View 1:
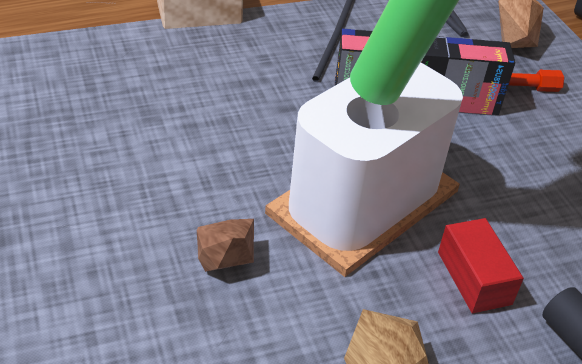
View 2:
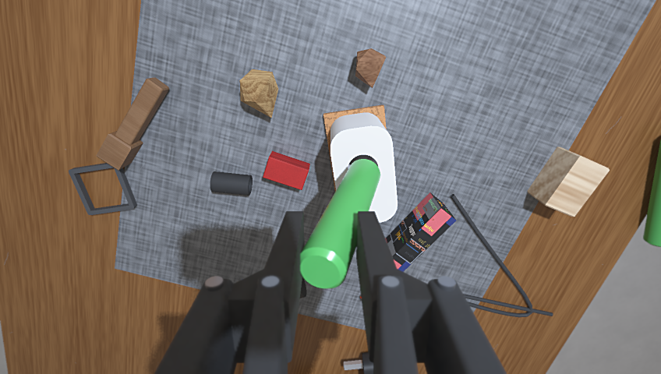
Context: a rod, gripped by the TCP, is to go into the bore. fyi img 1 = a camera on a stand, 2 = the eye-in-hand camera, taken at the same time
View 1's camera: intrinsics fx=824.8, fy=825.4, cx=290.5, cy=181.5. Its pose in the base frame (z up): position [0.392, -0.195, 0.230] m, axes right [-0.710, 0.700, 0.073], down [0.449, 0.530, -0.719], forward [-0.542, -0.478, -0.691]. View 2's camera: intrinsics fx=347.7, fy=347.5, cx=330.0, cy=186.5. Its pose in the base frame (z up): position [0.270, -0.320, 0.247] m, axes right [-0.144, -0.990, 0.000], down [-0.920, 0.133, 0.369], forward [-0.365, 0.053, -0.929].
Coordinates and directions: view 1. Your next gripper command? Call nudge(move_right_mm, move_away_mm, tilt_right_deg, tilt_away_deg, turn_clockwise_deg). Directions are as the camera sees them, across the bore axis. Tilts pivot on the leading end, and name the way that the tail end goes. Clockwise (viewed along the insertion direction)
nudge(1.4, 1.5, -15, 7, 0)
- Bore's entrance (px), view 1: x=372, y=112
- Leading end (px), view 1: x=373, y=87
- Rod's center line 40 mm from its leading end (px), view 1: x=421, y=3
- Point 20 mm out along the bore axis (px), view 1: x=381, y=66
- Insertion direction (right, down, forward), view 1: [-0.07, 0.72, 0.69]
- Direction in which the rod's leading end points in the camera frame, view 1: [-0.30, 0.57, 0.77]
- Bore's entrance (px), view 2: x=363, y=169
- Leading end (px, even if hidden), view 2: x=364, y=172
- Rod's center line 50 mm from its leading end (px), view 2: x=344, y=216
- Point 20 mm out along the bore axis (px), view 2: x=366, y=181
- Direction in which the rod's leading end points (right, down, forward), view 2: [0.27, -0.44, 0.86]
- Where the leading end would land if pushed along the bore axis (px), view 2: x=363, y=166
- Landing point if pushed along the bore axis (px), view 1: x=368, y=114
